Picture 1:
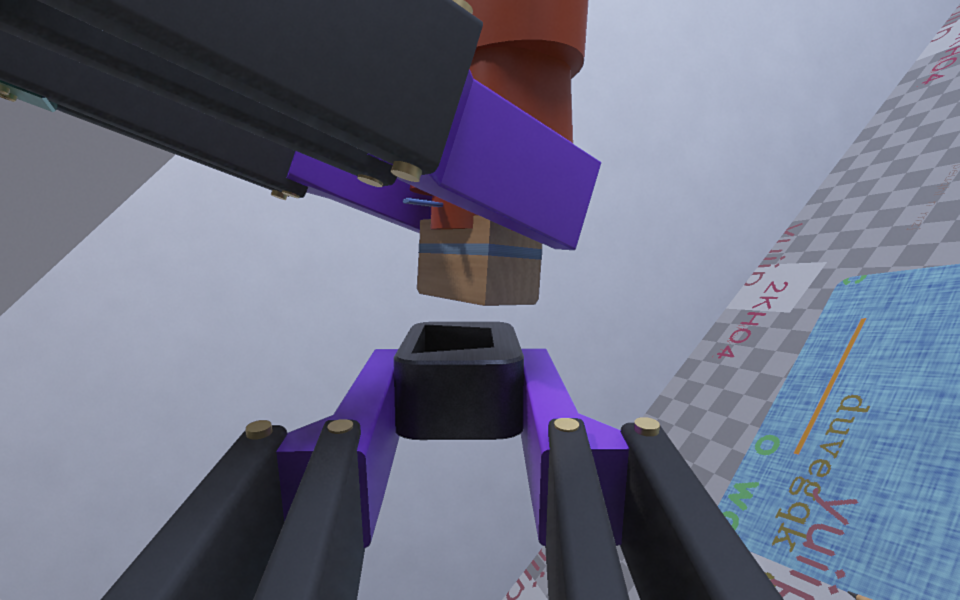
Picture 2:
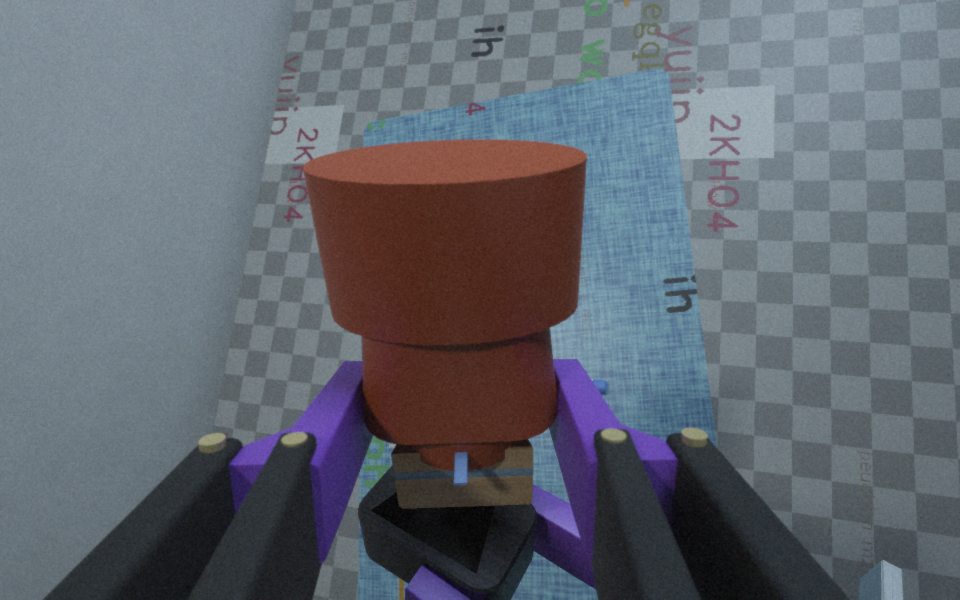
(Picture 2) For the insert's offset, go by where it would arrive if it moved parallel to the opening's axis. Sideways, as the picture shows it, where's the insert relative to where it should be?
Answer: Too far right
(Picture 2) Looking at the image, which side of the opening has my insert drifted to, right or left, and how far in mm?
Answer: Right, 7.6 mm
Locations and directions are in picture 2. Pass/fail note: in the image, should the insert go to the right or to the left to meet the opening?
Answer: To the left
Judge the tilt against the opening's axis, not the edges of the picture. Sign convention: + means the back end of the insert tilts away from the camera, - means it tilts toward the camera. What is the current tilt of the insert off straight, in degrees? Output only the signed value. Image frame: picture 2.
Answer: +6
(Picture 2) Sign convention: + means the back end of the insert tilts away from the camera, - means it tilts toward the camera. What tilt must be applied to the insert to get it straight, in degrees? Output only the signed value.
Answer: -6
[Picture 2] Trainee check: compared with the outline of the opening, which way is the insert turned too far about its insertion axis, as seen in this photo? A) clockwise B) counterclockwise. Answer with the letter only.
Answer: B
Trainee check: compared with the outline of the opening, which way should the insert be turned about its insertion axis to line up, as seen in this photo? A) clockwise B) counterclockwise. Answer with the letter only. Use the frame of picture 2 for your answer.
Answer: A
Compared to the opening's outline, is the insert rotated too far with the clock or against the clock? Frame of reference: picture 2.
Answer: against
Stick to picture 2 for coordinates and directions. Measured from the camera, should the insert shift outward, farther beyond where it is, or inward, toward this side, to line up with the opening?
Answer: Inward
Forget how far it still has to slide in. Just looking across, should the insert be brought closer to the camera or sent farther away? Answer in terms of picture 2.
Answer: closer
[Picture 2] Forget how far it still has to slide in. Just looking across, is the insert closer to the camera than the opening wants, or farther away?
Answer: farther away
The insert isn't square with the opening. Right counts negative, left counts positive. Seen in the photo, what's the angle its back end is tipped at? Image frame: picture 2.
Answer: 2°
